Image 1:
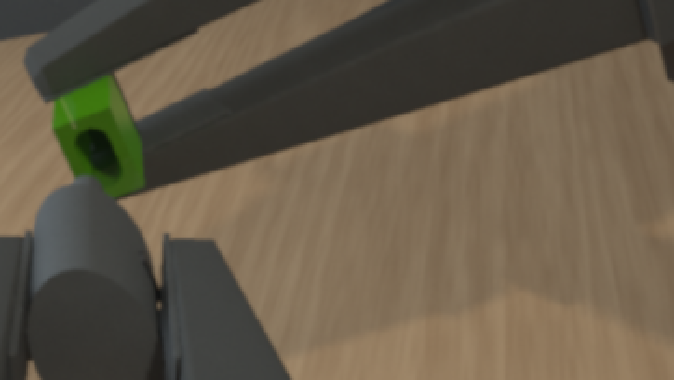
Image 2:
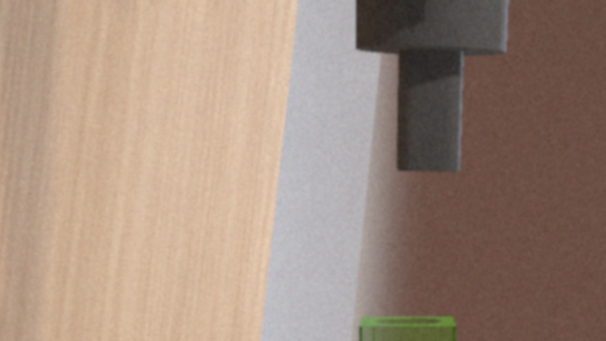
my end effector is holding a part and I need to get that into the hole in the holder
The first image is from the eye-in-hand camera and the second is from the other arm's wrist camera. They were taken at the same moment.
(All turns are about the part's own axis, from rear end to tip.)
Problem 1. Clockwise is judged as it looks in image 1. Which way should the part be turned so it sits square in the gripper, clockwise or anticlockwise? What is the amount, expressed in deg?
21.9 deg clockwise

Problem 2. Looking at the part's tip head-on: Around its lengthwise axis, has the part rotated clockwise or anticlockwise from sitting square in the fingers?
Clockwise
